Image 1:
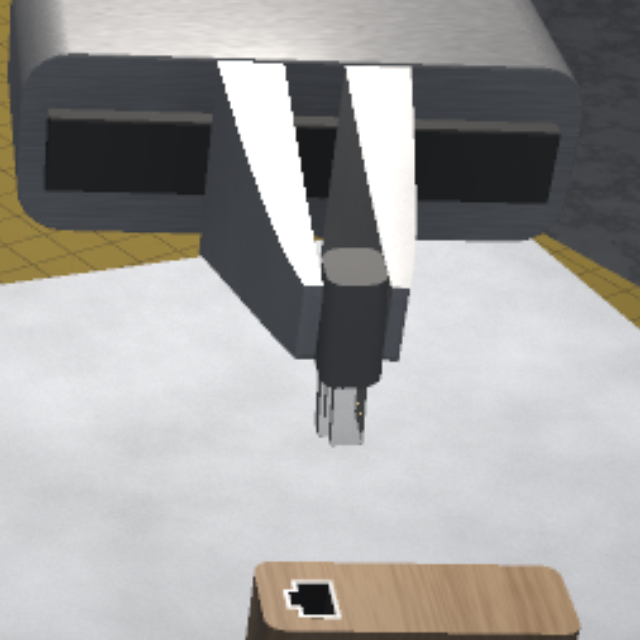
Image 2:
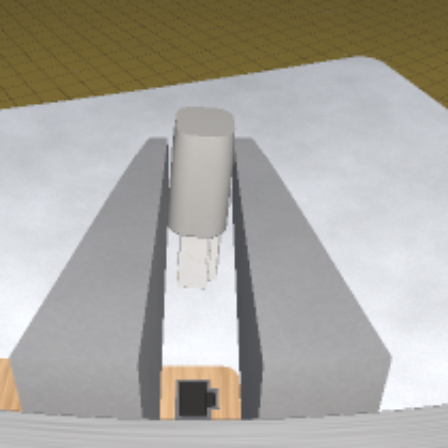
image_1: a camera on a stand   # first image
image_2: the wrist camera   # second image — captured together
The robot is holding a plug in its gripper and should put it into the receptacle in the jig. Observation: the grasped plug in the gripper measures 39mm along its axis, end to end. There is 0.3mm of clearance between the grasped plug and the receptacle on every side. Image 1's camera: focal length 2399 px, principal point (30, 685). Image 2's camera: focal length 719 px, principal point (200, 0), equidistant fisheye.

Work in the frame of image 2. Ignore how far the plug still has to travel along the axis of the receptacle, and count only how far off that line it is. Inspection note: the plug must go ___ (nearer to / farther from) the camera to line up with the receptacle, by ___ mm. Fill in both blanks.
Nearer to, 2.1 mm
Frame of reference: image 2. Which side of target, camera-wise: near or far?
Far.
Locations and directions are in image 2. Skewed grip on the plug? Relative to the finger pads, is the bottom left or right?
Left
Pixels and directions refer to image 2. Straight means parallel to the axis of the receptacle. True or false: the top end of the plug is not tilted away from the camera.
False
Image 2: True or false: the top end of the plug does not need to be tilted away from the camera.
True
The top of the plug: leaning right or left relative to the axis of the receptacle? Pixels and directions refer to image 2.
Right
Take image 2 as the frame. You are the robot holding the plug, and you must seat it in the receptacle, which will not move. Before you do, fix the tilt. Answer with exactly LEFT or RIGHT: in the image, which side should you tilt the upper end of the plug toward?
LEFT
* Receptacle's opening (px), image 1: (316, 599)
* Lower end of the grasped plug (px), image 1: (342, 429)
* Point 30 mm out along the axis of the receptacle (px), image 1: (332, 483)
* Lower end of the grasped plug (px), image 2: (192, 273)
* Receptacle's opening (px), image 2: (192, 399)
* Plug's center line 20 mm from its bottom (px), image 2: (198, 200)
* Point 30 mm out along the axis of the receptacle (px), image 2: (192, 322)
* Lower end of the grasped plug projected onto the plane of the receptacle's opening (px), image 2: (193, 393)
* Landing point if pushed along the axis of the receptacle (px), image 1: (317, 604)
